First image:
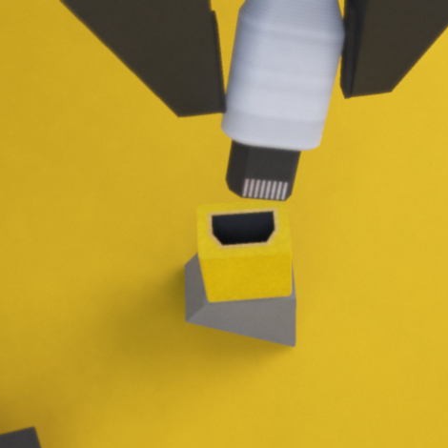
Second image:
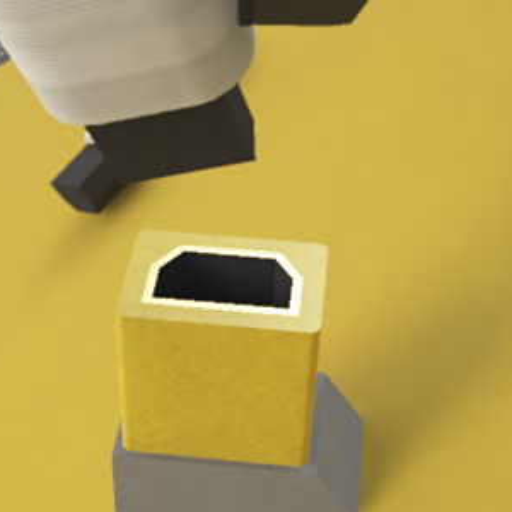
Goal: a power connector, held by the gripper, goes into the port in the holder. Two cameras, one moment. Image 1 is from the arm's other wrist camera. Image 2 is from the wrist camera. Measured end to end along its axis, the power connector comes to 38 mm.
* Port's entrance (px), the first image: [243, 228]
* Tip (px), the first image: [259, 191]
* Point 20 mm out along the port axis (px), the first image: [237, 165]
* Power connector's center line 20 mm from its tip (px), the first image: [279, 89]
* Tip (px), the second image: [188, 140]
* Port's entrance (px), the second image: [225, 278]
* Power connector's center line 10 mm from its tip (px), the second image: [152, 72]
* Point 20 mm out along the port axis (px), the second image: [229, 90]
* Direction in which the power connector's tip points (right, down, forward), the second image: [0.27, 0.37, 0.89]
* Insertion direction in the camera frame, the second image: [-0.02, 0.73, 0.69]
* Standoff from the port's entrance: 13.9 mm
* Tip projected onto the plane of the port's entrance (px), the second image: [188, 265]
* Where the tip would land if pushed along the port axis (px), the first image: [262, 233]
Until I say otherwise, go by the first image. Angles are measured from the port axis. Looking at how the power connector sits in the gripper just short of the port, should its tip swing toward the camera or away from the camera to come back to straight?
Its tip should swing 26° away from the camera.
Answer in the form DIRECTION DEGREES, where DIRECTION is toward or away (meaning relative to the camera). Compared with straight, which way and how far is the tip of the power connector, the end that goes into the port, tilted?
toward 26
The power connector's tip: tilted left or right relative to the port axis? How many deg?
Left, 14 degrees
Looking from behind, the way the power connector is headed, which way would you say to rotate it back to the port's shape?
Clockwise.
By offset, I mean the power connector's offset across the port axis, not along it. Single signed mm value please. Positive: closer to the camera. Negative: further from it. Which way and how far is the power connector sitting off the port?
1.5
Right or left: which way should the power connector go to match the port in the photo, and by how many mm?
Left, 3.8 mm
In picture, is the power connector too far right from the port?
Yes
